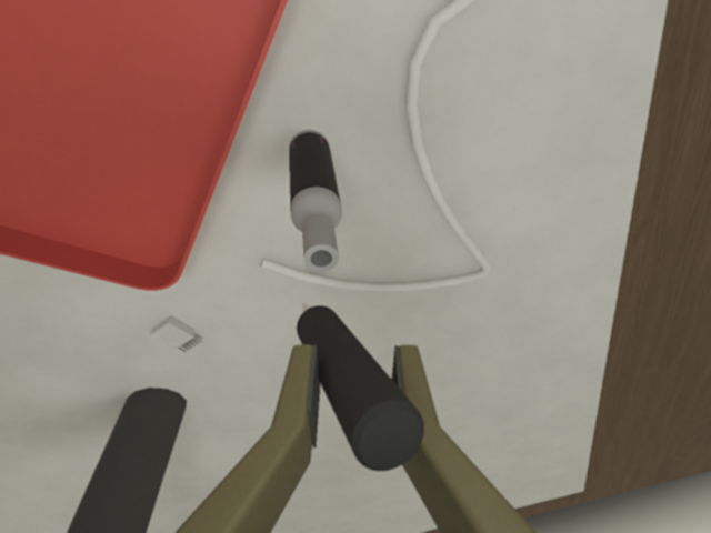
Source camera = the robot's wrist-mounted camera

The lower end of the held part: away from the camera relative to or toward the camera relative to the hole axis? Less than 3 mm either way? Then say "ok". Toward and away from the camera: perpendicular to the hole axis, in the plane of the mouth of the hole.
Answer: toward
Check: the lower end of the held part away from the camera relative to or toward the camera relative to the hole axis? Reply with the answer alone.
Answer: toward
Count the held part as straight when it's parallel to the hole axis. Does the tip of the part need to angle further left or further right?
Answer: Further right
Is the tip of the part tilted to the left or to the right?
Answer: The tip is tilted to the left.
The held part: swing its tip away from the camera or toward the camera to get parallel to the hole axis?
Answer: toward
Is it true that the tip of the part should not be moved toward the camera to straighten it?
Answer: No
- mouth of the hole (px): (321, 258)
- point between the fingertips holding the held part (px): (355, 367)
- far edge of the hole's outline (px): (321, 266)
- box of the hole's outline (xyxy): [310, 249, 332, 267]
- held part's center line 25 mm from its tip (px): (320, 330)
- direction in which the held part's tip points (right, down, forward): [-0.29, -0.19, 0.94]
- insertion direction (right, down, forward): [-0.13, -0.65, 0.75]
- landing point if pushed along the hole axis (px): (301, 249)
